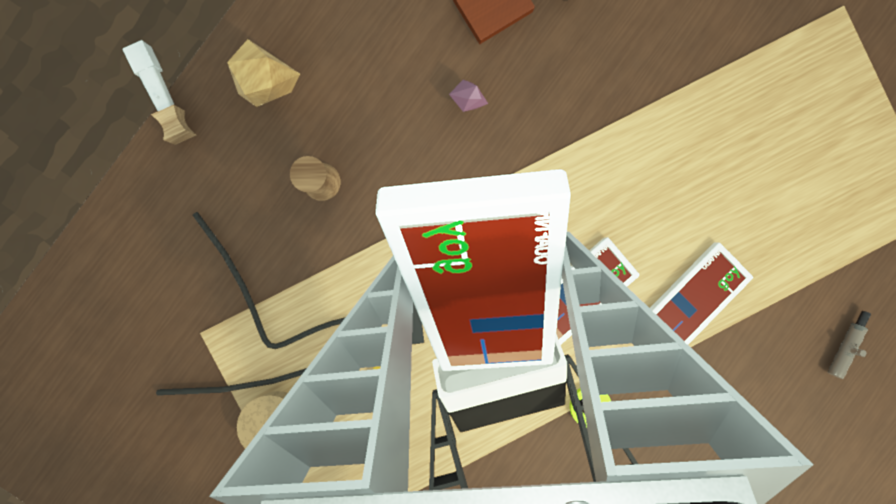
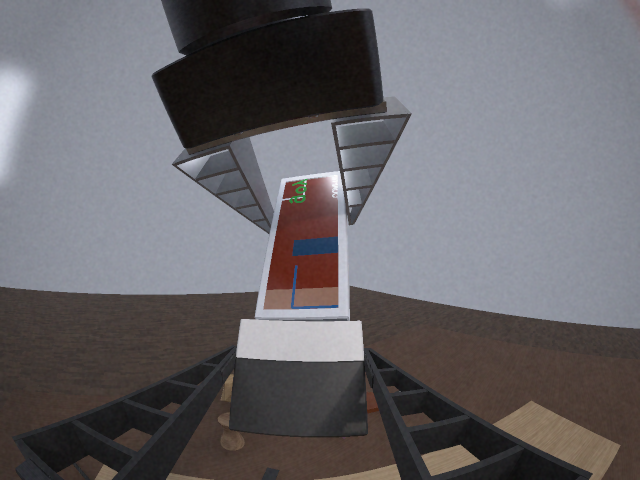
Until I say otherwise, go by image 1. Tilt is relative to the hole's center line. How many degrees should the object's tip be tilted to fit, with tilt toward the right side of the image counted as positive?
2°
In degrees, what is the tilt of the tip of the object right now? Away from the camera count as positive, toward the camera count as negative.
+3°
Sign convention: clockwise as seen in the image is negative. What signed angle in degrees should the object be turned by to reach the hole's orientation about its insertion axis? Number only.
11
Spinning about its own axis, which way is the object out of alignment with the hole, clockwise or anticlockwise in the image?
It's out clockwise.
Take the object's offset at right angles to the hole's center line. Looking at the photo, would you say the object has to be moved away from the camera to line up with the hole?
No
